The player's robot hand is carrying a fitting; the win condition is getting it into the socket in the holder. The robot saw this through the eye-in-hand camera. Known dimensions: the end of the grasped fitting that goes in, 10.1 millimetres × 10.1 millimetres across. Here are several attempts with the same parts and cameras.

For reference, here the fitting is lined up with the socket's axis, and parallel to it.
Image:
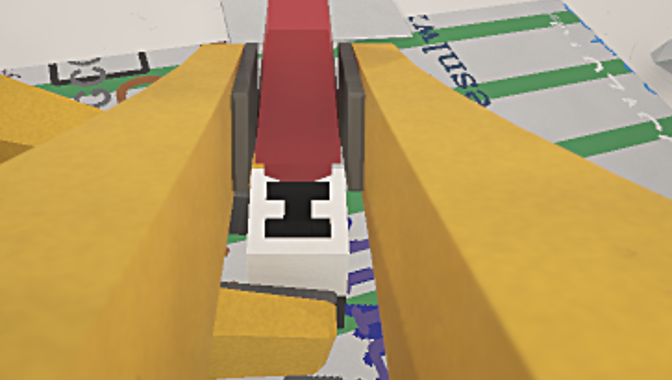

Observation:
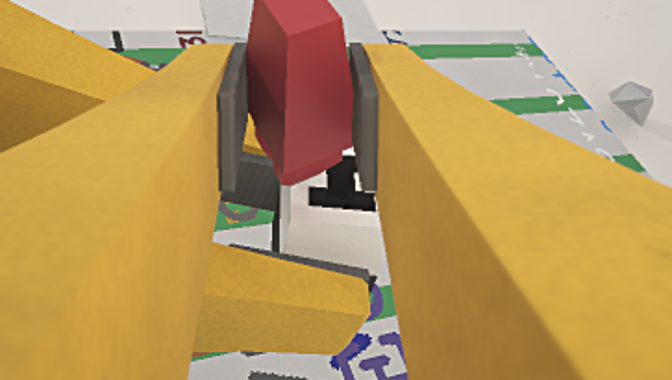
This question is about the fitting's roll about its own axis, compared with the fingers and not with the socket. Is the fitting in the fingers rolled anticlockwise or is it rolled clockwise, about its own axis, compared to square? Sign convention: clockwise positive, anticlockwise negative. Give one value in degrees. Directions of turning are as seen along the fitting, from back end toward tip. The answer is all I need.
-25.8

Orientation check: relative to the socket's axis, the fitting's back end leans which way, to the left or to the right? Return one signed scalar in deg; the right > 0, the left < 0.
-8.2

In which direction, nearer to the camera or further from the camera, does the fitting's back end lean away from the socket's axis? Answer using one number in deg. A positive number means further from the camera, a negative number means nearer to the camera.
-3.9

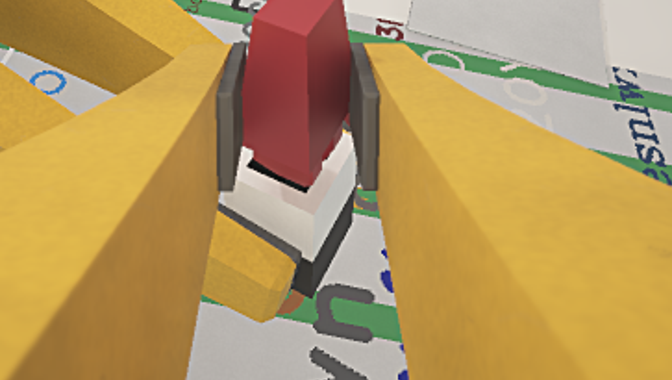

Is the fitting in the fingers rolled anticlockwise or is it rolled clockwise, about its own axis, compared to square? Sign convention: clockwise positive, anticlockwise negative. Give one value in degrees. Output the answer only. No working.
27.9

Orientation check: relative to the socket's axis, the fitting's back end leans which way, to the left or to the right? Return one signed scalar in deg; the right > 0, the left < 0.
0.0

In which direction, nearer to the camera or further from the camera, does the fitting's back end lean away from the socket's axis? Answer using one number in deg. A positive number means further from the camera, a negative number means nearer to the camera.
0.0

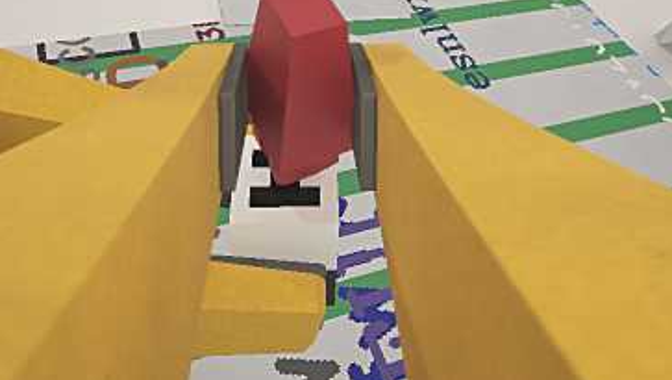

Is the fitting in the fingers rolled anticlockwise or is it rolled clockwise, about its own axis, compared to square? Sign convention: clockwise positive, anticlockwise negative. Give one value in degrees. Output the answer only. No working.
-23.5

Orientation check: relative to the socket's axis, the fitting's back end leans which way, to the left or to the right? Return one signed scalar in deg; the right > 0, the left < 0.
2.5

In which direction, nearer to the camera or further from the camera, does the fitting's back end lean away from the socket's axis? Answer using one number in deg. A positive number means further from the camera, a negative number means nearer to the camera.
-0.3

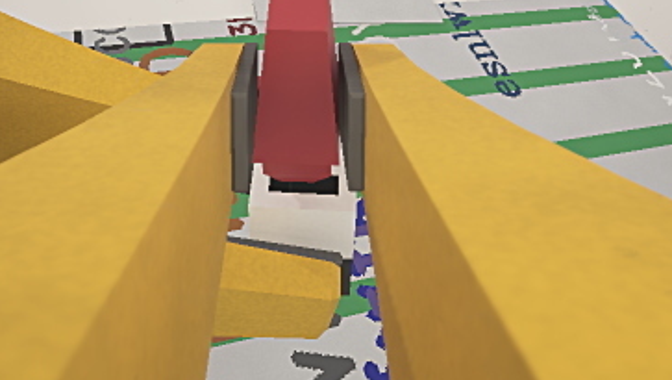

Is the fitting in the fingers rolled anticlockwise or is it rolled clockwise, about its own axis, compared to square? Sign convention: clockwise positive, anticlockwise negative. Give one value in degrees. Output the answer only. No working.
2.6

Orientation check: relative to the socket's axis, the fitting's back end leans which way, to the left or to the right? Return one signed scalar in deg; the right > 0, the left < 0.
0.0

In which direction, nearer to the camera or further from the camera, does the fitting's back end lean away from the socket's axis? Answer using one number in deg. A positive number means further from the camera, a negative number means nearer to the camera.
-0.1

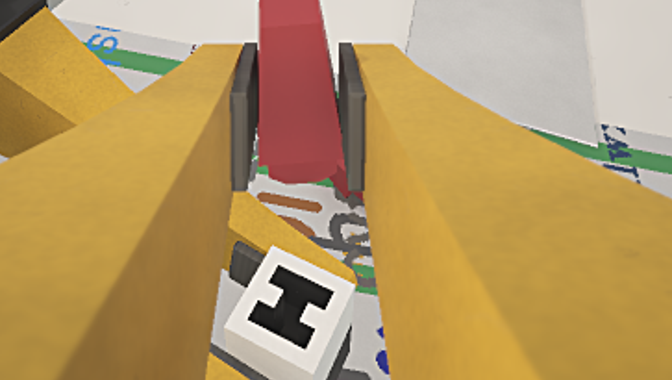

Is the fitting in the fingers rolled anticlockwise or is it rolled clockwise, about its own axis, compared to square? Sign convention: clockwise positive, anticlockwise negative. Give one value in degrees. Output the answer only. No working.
-3.2

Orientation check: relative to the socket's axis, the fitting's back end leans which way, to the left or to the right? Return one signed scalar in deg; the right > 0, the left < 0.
-3.4

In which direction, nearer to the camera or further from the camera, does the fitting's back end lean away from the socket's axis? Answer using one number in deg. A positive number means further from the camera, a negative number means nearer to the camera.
1.7

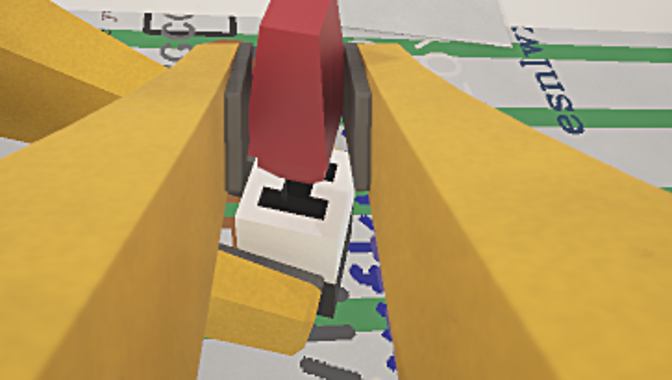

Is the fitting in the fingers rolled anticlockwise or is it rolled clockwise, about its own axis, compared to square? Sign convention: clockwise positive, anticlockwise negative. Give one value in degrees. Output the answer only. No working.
14.1

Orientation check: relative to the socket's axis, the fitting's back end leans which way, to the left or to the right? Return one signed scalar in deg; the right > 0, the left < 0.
0.1

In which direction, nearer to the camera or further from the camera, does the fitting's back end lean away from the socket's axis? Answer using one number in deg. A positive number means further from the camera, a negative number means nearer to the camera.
0.0

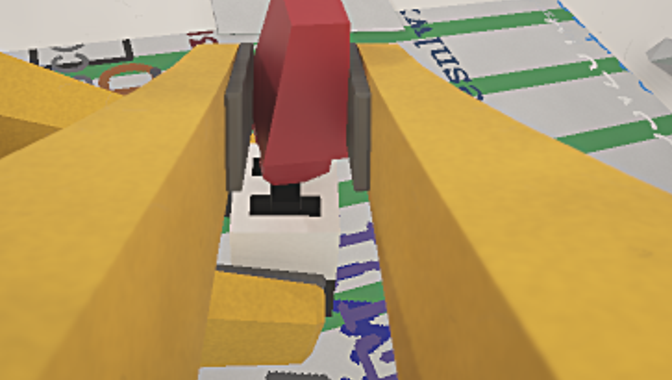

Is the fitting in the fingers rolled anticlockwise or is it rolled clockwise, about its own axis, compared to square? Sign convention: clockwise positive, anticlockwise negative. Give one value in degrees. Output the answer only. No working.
-11.7

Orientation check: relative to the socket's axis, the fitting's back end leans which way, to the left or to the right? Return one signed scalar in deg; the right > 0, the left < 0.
4.9

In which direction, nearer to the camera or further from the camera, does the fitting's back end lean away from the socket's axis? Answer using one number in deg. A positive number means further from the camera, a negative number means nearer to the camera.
1.9
